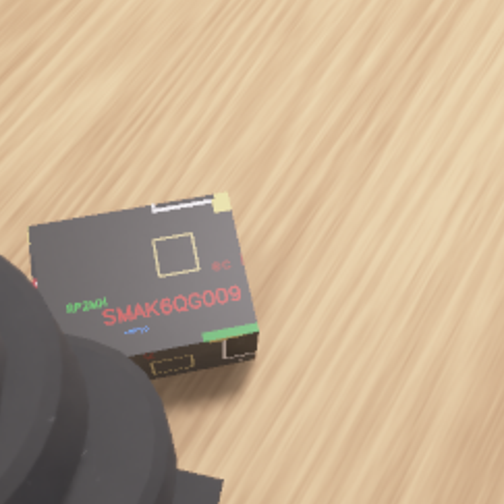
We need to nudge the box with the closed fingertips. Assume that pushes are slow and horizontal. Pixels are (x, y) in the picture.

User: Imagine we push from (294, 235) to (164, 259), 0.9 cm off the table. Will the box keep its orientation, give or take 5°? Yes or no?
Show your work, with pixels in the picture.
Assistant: In the picture, it goes mostly left.
The center of mass is at (143, 294). Projected to the push's height, it's at (146, 302).
The push's line passes above the center of mass.
Pushing left, above the center of mass, turns it counterclockwise.
Answer: No
